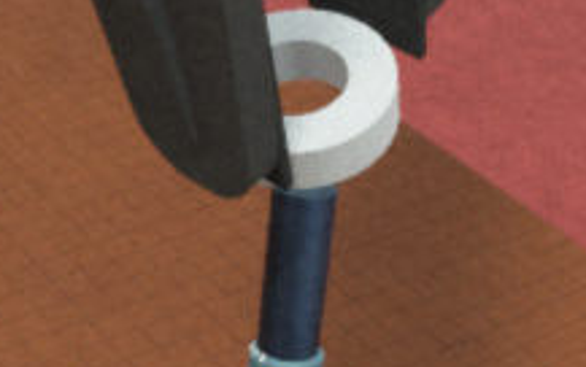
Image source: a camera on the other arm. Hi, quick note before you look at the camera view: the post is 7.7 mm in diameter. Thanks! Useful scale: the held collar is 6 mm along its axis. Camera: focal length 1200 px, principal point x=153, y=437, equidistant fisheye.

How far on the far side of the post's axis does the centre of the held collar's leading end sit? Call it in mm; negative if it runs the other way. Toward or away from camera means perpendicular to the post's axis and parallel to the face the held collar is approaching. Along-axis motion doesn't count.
-2

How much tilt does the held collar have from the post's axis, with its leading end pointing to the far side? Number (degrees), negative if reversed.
+31.2

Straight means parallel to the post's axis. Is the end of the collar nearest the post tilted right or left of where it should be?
right

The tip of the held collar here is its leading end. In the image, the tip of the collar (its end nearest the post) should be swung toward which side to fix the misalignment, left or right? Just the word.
left
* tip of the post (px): x=305, y=186
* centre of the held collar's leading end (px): x=300, y=115
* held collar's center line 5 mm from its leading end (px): x=296, y=84
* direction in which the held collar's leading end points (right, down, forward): [0.19, 0.47, 0.86]
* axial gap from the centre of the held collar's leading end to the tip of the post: 9 mm
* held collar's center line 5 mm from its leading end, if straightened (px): x=305, y=72
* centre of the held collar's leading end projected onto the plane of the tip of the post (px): x=293, y=190
